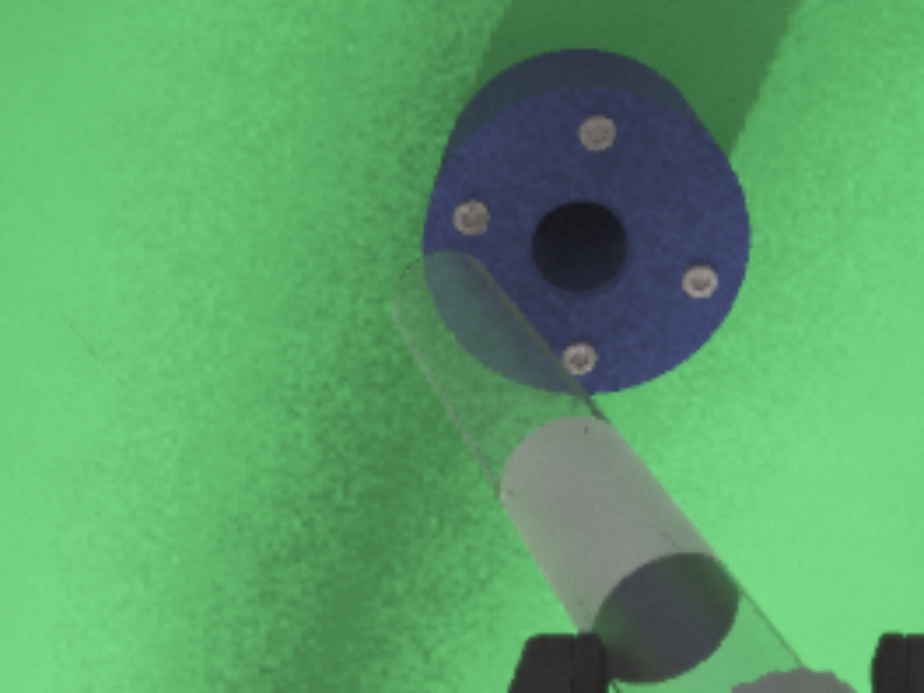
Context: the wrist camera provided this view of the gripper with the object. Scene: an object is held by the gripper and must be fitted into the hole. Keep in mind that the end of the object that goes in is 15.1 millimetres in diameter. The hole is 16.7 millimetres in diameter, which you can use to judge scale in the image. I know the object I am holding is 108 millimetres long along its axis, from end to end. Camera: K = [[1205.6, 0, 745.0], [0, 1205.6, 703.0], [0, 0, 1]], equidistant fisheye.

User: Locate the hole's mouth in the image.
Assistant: (579, 248)

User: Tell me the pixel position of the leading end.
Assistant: (440, 296)

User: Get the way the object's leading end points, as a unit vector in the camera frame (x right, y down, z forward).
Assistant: [-0.45, -0.63, 0.63]

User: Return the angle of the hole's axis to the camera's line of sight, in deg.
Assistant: 17

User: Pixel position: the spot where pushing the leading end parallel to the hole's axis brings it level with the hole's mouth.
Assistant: (453, 229)

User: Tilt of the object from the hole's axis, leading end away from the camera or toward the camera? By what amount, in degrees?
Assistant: 4 degrees toward

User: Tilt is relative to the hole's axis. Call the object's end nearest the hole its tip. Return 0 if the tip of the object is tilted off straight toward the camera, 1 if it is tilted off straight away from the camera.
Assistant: 0

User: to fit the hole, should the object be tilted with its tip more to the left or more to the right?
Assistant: right

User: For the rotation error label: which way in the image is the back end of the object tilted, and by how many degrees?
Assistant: Right, 18°

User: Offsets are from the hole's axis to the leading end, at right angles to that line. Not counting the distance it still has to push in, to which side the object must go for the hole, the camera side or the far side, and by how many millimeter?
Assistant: To the far side, 3.5 mm.

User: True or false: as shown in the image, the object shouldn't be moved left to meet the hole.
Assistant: True

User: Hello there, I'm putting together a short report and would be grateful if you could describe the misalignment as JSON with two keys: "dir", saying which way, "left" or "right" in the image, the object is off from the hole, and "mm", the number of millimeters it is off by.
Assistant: {"dir": "left", "mm": 21.7}
